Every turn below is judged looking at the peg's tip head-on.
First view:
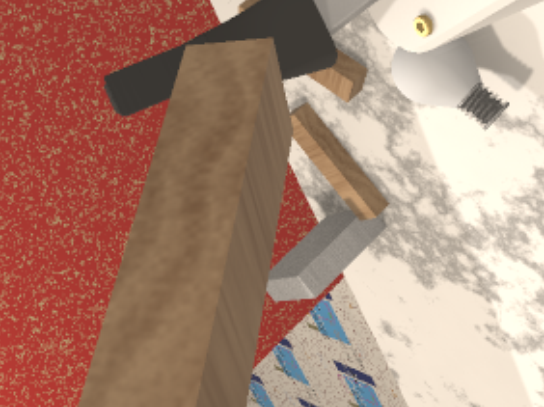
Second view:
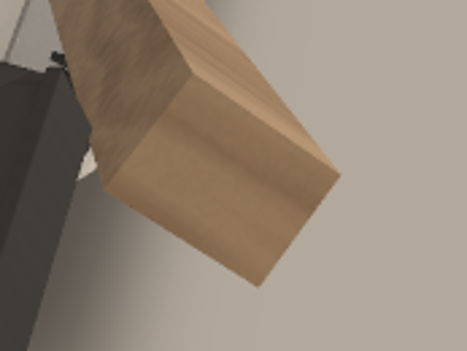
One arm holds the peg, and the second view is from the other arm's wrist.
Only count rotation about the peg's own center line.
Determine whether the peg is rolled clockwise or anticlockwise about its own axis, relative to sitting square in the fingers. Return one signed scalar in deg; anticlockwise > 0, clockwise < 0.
-17.1

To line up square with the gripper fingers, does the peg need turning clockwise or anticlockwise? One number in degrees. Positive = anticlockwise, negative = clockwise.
17.1
